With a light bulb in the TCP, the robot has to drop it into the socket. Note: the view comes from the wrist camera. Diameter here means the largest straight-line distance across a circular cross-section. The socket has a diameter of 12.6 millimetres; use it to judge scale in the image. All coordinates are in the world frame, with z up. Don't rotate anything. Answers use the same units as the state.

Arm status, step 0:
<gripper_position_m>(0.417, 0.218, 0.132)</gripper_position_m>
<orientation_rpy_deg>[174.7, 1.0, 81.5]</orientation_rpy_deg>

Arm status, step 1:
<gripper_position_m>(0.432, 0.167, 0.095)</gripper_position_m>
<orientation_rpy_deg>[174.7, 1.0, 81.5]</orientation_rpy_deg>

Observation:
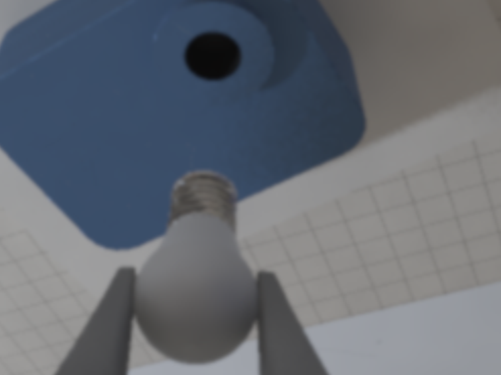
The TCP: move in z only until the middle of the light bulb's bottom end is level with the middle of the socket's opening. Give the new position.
(0.432, 0.167, 0.056)
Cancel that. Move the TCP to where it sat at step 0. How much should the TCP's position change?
(-0.015, 0.051, 0.037)
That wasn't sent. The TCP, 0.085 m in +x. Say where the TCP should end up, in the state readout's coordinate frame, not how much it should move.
(0.517, 0.167, 0.095)
